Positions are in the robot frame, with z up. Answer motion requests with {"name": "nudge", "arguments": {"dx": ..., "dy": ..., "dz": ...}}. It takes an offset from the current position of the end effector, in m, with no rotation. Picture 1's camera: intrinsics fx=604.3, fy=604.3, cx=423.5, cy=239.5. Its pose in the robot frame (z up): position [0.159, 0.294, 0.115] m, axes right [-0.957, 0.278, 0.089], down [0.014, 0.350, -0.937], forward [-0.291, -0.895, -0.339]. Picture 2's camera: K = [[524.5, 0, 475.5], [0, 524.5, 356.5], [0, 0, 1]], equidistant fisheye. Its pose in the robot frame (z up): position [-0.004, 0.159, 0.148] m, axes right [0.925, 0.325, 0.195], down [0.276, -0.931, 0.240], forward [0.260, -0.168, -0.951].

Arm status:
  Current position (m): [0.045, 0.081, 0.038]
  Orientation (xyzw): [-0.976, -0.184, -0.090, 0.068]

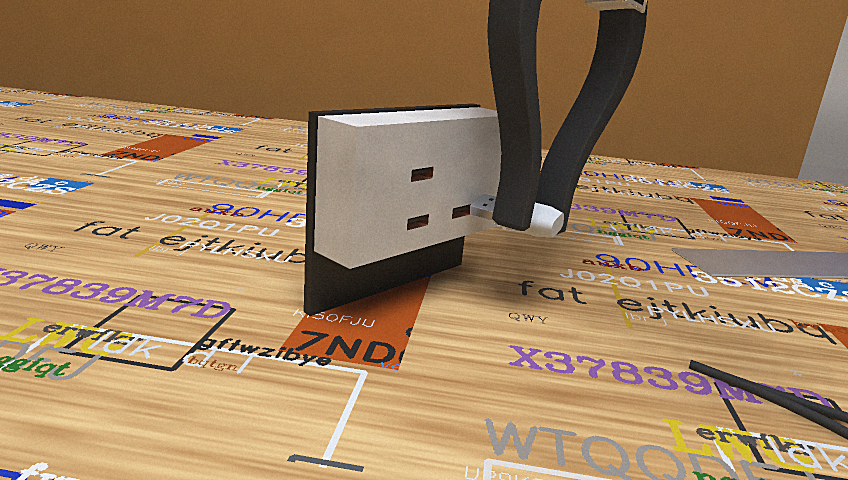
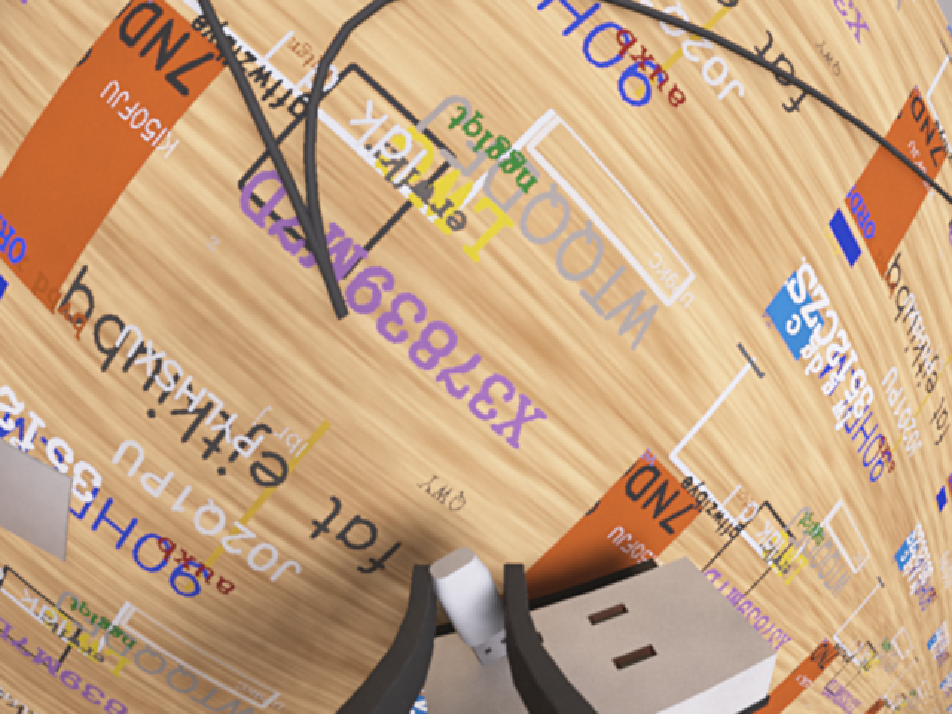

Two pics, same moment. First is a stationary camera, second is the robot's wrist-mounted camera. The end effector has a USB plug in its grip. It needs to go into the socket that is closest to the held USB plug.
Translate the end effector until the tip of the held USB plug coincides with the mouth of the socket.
{"name": "nudge", "arguments": {"dx": 0.008, "dy": 0.002, "dz": -0.003}}
